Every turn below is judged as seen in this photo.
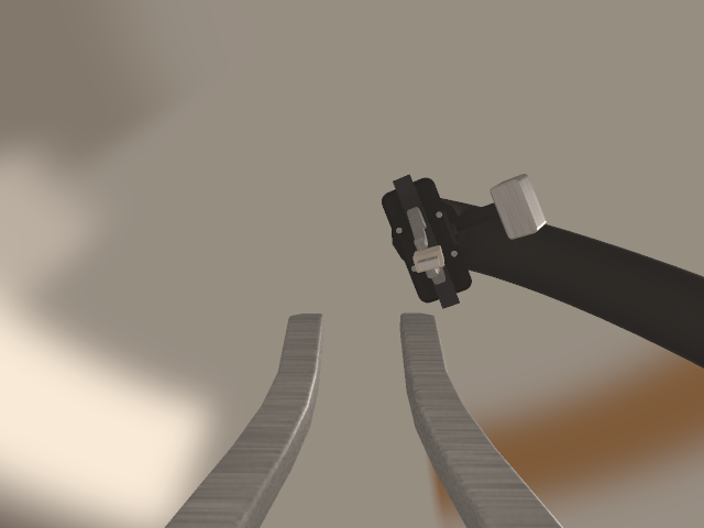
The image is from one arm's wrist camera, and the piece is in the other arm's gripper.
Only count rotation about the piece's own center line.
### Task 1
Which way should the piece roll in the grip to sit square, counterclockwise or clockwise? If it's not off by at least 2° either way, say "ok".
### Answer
Counterclockwise
